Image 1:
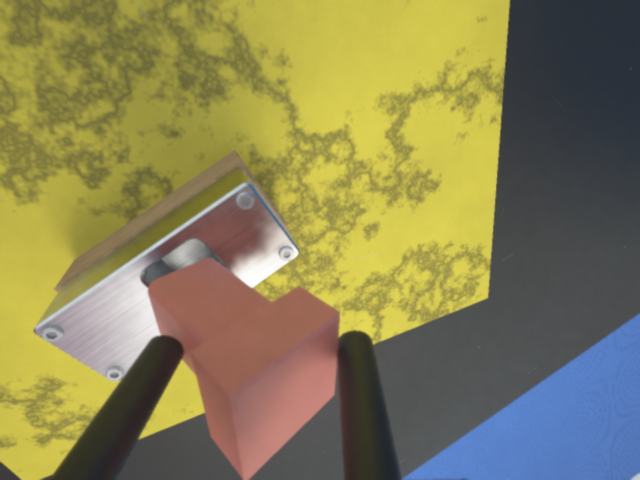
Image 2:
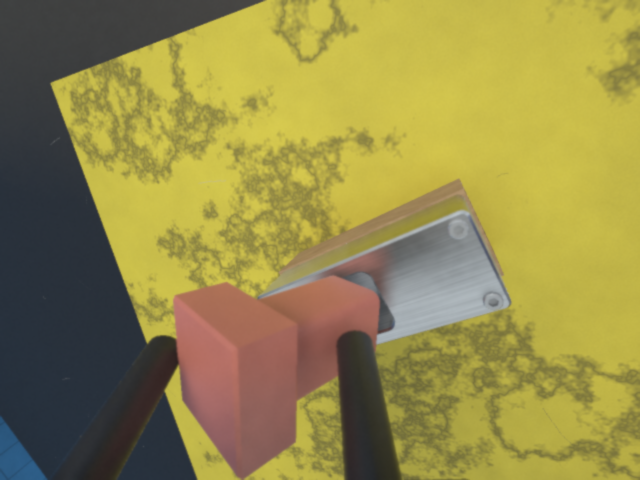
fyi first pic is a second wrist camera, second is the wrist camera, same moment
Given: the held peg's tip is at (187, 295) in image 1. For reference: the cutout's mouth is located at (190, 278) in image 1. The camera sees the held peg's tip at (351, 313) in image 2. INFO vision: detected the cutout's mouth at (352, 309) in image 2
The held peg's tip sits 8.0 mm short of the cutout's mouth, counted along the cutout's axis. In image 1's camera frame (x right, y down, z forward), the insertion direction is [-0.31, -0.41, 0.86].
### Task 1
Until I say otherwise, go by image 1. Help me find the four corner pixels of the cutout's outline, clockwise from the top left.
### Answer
(137, 276), (195, 236), (238, 281), (185, 317)
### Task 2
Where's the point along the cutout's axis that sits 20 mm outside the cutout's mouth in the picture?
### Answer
(189, 307)
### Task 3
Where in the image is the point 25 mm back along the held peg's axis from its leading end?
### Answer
(223, 328)
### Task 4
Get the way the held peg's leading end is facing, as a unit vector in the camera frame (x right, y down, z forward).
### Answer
[-0.73, -0.36, 0.58]
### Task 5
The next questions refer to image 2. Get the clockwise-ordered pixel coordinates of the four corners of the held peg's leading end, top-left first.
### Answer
(330, 274), (379, 294), (375, 356), (328, 329)
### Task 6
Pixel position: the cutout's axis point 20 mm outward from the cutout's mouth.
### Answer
(340, 335)
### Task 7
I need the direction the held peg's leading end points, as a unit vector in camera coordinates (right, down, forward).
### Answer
[0.73, -0.15, 0.66]
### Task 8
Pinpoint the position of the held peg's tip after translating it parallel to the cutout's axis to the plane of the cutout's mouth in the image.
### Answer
(356, 303)
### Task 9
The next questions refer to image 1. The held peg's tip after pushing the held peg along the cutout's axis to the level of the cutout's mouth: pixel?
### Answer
(188, 285)
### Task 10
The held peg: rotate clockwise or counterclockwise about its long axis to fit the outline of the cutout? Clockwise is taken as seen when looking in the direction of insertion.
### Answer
counterclockwise
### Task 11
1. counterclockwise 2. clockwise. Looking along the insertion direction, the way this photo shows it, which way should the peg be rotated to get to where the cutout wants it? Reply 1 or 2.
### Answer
1
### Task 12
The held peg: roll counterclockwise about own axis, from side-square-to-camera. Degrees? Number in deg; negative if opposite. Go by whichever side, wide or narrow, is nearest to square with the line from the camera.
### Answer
-25
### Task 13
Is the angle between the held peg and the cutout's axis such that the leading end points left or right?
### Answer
left
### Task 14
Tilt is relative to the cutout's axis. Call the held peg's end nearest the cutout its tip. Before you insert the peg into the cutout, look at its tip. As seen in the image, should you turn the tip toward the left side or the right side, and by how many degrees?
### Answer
The right side, 29 degrees
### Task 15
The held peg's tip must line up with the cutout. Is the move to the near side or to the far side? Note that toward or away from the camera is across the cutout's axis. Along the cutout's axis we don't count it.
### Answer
near side
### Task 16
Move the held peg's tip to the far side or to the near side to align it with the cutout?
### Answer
near side
